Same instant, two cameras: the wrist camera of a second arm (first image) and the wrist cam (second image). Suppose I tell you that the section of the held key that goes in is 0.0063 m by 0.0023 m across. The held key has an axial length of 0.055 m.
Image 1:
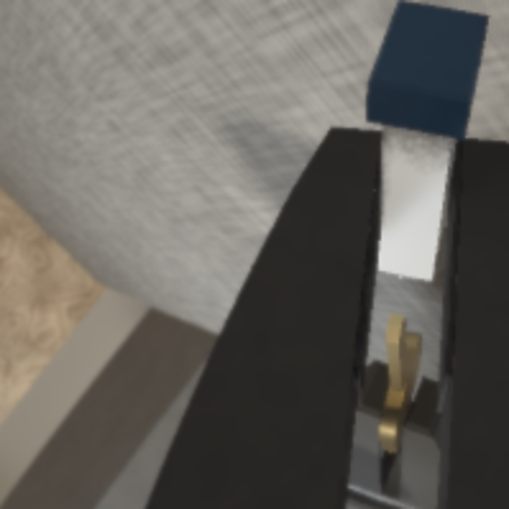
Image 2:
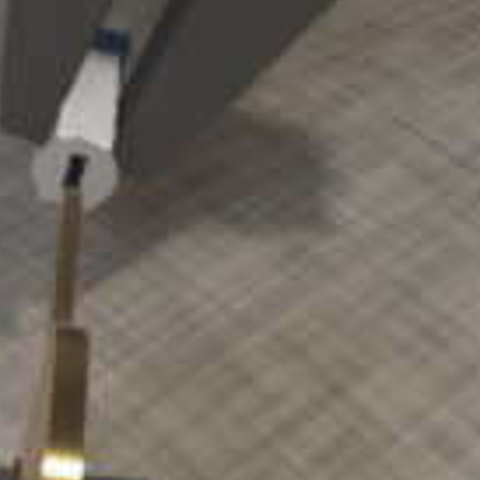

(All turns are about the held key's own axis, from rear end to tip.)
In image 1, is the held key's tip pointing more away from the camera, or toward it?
Toward
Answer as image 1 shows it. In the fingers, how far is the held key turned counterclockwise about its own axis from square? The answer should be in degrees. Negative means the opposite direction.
7
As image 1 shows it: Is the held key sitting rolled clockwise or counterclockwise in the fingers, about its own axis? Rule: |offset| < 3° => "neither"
Counterclockwise
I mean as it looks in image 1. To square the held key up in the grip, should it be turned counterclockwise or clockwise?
Clockwise
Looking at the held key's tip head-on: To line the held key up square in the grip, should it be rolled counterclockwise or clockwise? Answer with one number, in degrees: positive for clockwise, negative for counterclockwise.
7
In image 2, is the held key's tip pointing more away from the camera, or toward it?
Away
